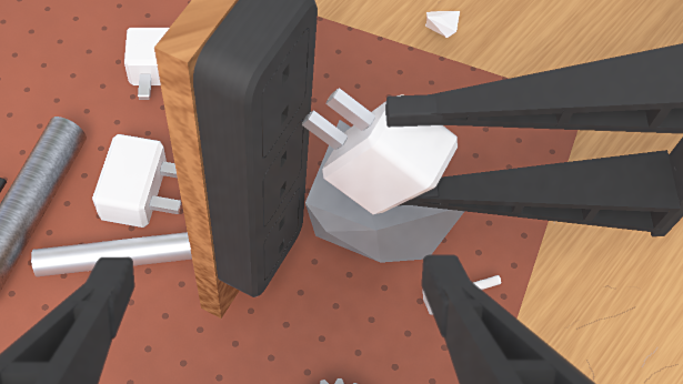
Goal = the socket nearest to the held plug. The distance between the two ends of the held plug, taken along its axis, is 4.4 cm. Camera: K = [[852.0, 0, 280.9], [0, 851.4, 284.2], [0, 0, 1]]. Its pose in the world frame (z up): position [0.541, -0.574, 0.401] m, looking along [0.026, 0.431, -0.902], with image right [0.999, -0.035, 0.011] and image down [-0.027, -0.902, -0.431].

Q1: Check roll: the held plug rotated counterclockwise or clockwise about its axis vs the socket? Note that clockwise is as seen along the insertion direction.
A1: Counterclockwise

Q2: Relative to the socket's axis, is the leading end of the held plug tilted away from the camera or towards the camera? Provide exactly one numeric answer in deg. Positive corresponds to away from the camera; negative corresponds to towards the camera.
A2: -22

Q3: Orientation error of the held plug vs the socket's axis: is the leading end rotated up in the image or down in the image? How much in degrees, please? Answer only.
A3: Up, 12 degrees

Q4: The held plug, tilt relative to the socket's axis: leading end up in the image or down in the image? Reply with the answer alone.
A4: Up

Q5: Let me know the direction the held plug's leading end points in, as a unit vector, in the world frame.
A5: [-0.79, 0.44, 0.42]

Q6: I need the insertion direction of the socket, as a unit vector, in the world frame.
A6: [-0.86, 0.52, 0.00]

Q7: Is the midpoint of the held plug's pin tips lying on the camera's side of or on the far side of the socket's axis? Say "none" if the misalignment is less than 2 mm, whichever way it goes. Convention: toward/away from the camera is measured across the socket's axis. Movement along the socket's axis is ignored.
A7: none

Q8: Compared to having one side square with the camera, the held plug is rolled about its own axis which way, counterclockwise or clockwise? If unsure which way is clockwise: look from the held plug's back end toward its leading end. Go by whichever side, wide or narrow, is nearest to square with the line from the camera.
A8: Clockwise

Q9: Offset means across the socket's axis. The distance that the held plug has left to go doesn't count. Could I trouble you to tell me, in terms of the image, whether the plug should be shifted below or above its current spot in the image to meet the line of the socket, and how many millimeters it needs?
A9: Below, 1 mm

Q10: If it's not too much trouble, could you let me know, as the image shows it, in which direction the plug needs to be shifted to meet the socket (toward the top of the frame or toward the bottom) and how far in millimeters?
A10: Toward the bottom of the frame, 1 mm

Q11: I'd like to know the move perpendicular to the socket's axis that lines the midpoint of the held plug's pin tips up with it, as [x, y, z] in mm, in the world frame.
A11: [-0.9, -1.4, 0.1]

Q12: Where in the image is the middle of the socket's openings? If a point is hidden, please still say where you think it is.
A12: [285, 95]

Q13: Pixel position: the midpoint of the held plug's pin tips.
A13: [318, 106]

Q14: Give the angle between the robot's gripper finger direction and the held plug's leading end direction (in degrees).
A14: 39 degrees

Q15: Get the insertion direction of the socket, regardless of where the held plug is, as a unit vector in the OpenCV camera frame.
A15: [-0.87, -0.44, 0.20]

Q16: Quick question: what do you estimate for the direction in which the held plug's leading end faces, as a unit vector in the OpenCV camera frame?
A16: [-0.80, -0.56, -0.21]

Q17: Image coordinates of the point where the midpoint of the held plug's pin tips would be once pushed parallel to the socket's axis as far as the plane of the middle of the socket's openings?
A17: [287, 92]
